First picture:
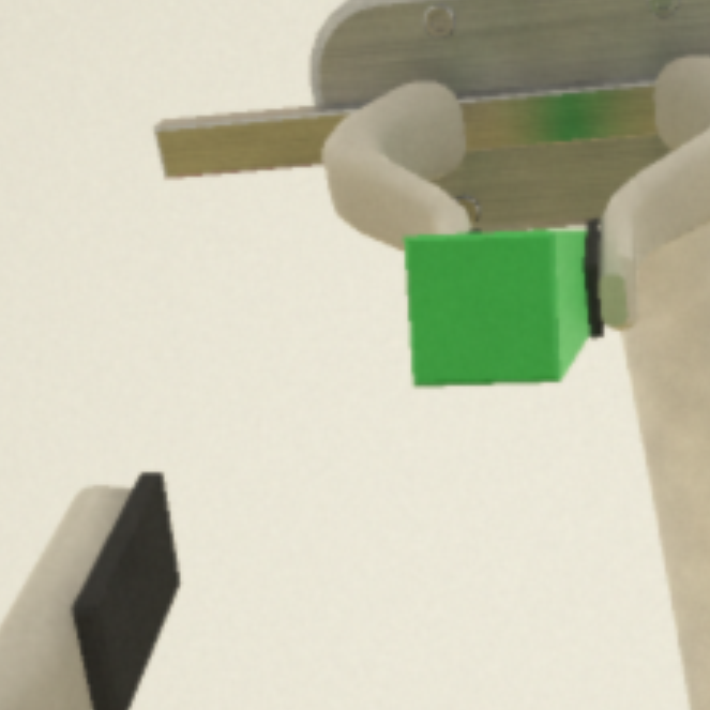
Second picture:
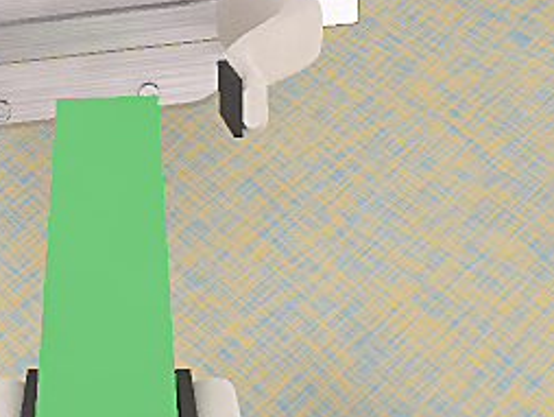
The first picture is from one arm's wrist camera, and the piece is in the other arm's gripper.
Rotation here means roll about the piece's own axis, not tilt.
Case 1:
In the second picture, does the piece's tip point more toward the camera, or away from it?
Away
